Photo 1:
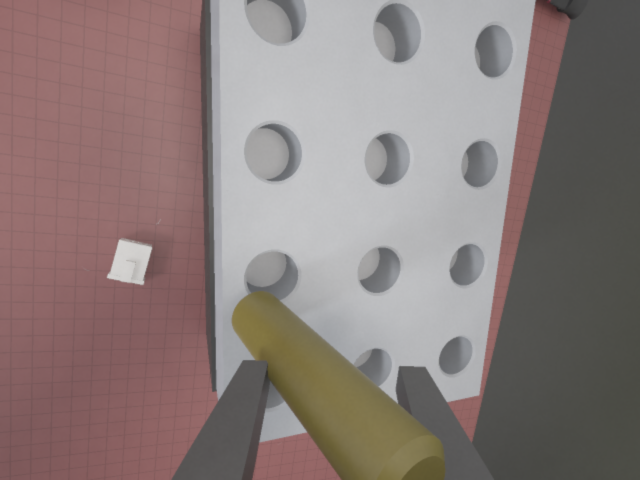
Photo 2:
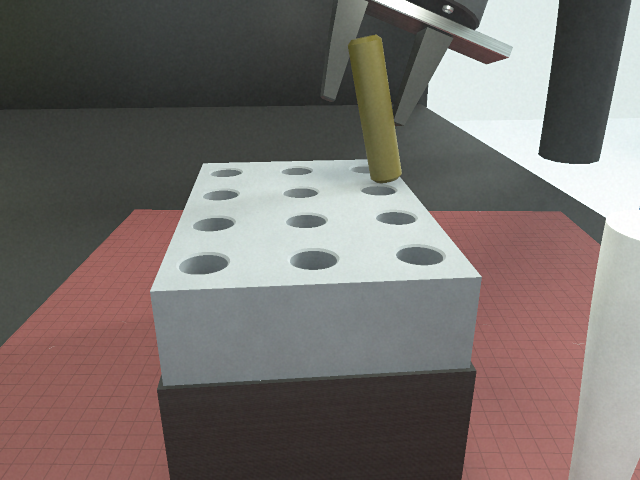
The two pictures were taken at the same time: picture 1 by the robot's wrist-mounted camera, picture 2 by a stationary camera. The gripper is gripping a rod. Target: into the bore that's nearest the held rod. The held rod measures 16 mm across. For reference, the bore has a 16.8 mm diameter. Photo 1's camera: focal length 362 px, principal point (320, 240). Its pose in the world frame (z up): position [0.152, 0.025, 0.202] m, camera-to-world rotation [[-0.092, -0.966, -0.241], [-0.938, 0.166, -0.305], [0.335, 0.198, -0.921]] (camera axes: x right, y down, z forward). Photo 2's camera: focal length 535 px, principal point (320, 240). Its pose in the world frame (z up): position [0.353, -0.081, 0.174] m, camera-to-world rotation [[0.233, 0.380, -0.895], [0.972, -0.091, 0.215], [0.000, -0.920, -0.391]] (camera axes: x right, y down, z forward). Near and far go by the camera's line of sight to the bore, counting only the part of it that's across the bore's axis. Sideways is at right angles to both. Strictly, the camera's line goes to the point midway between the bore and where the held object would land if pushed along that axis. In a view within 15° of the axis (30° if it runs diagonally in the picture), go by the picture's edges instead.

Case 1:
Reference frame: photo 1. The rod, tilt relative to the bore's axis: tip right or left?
left
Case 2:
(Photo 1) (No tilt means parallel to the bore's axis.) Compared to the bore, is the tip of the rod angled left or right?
Left.
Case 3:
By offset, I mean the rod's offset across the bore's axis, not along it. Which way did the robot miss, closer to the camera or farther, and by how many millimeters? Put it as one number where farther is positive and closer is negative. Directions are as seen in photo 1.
+6.3 mm
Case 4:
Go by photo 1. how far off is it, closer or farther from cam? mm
farther, 6.3 mm
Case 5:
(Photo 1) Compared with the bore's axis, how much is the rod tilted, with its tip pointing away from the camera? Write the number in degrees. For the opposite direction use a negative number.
-7
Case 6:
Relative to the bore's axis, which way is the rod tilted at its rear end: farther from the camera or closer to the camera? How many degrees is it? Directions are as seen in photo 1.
farther, 7°
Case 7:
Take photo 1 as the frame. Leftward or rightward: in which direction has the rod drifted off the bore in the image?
Leftward
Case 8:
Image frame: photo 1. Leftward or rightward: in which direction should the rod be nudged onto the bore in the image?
Rightward
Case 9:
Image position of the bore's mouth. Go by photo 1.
(273, 277)
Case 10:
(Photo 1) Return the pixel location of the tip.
(254, 313)
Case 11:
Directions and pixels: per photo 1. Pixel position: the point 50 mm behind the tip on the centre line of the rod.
(346, 413)
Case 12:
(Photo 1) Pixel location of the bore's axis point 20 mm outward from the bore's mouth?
(289, 300)
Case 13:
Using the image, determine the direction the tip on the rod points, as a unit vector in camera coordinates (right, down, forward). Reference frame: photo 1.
[-0.51, -0.23, 0.83]
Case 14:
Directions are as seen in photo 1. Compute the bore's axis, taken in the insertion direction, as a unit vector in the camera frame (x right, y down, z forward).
[-0.33, -0.20, 0.92]
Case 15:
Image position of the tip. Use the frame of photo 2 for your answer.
(386, 179)
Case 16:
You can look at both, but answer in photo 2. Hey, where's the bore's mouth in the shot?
(378, 189)
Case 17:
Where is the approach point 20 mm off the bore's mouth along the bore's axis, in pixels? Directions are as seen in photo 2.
(380, 149)
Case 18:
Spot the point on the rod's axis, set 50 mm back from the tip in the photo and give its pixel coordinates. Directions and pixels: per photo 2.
(370, 79)
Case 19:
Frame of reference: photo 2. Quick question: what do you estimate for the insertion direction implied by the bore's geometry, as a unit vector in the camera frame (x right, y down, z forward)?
[0.00, 0.92, 0.39]
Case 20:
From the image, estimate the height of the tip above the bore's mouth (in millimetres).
2.0 mm
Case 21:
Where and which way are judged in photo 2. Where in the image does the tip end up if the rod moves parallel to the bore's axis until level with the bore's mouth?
(386, 183)
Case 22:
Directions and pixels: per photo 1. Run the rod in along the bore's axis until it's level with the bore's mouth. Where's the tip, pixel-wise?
(253, 310)
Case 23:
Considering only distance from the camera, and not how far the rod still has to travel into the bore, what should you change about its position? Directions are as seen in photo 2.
Move it closer to the camera
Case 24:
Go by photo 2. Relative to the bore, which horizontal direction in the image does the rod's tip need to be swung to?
Left
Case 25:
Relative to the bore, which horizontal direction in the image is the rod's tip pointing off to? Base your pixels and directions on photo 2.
Right
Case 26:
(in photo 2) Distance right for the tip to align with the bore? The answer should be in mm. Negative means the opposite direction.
-3.8
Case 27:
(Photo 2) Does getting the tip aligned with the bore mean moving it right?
no
